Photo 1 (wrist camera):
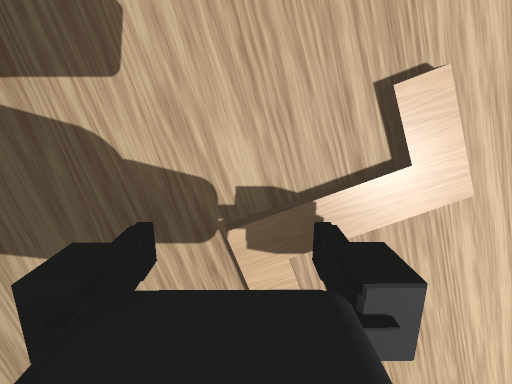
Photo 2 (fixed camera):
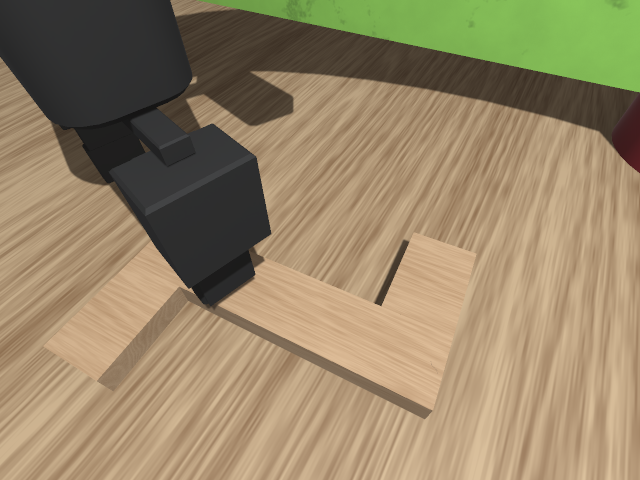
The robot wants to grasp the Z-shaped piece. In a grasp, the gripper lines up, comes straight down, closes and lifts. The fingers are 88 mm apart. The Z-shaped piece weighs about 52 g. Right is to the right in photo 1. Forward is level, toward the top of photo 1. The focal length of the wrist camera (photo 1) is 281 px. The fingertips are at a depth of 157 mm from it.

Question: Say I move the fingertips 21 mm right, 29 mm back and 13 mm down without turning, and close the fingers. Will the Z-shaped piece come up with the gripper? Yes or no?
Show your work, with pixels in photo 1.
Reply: Open fingertips: (199, 275) and (338, 274)
Their height above the table: 7 mm
Way in: clear.
The fingers overlap it by 6 mm from their tips.
Width at the pads: 39 mm
Once gripped, the pads press on it head-on.
Weight: about 52 g
Center of mass: (344, 210), 61 mm horizontally from the middle of where it's gripped
The pads can hold that.
Answer: Yes
